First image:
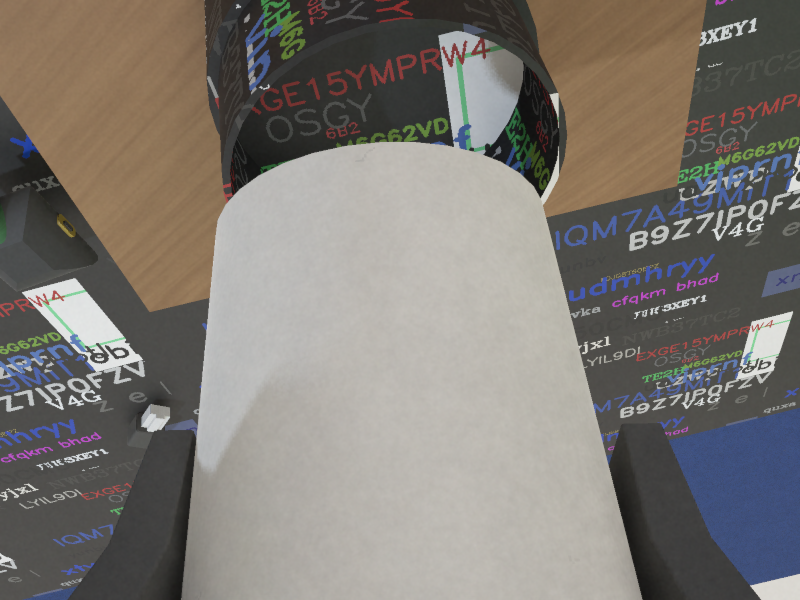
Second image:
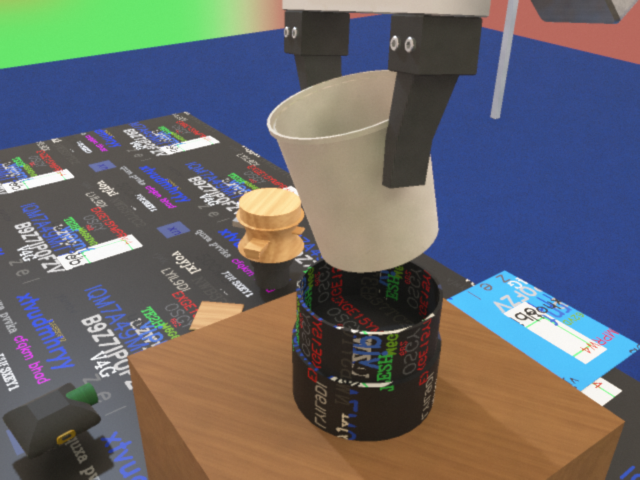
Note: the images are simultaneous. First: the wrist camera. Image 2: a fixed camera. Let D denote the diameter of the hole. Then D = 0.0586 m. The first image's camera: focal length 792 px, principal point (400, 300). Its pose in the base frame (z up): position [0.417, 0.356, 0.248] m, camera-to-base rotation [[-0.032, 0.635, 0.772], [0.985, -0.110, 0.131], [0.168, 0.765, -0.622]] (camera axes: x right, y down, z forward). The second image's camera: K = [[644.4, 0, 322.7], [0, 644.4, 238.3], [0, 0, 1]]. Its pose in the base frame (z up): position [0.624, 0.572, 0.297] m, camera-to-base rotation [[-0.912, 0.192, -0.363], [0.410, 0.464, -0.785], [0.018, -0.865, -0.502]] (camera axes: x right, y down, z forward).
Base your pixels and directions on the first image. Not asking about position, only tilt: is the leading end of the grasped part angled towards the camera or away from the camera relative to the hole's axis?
towards

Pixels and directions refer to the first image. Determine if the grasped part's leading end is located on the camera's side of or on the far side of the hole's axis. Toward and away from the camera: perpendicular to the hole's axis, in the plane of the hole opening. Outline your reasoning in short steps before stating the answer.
The first image: leading end at (381, 238), hole at (398, 175)
The second image: leading end at (378, 235), hole at (369, 288)
Let g be the gap along the axis, d the offset away from the first image's camera, and s the offset to the right in the first image
s ≈ -5.1 mm
In the first image it looks 8.7 mm out along the axis: 0.68 g + 0.73 d + 0.02 s = 8.7
In the second image it looks 21.9 mm out along the axis: 0.83 g - 0.37 d - 0.43 s = 21.9
Solving: g = 20.6 mm, d = -7.1 mm
Answer: camera's side

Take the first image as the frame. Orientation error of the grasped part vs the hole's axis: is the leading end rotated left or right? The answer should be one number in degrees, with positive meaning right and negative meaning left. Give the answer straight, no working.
7
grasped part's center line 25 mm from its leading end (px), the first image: (393, 393)
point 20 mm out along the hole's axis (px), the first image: (419, 258)
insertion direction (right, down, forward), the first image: [-0.17, -0.76, 0.62]
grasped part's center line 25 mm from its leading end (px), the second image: (365, 183)
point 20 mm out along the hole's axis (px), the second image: (372, 247)
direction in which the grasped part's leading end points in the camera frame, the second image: [0.25, 0.82, 0.51]
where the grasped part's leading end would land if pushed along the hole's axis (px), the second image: (375, 277)
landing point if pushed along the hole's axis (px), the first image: (362, 151)

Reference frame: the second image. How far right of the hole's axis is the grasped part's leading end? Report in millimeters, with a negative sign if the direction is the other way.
2.1
